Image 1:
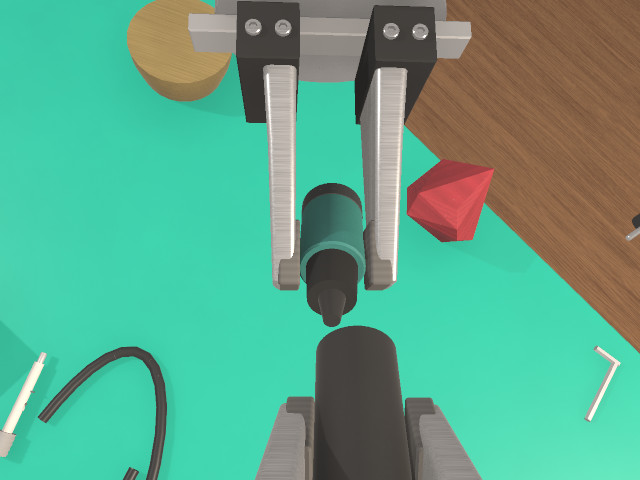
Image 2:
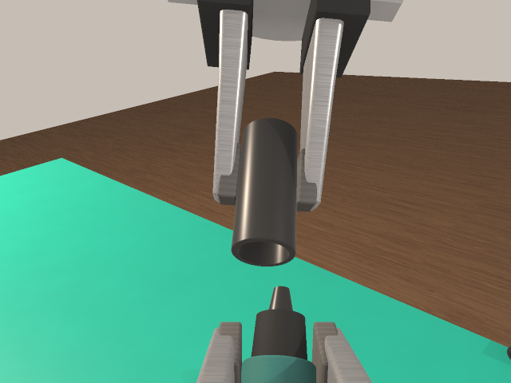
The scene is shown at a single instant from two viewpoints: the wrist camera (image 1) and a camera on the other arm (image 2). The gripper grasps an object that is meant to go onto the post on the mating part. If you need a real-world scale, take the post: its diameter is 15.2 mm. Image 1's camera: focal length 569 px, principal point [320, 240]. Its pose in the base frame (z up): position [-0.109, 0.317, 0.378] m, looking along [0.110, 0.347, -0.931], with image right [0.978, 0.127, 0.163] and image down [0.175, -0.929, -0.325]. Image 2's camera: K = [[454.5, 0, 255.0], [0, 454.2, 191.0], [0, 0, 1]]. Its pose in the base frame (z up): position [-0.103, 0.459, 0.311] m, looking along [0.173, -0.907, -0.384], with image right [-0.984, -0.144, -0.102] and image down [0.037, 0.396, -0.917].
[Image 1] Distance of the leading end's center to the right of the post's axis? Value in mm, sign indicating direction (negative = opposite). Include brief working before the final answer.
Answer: Leading end at [356, 353], post at [331, 320]
Gap along the axis ≈ 10.9 mm
Pushed straight on, it lands at [354, 321]
Its miss has a component of 22.8 px to the right
Scale that way ≈ 3.84 px/mm
Offset = 22.8 / 3.84 = 5.9 mm
=> 5.9

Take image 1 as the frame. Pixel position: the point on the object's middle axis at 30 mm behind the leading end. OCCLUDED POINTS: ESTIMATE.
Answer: [361, 465]

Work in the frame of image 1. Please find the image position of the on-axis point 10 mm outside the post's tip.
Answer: [331, 349]

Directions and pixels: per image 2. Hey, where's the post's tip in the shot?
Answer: [281, 289]

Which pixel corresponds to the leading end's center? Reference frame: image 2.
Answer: [263, 253]

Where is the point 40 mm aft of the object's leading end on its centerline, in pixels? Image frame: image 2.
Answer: [269, 150]

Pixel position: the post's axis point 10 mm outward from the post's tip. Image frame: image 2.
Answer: [282, 257]

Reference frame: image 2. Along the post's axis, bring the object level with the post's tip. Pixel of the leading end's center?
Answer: [261, 287]

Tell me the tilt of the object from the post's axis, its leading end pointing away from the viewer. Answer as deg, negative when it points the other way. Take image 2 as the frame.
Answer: 0
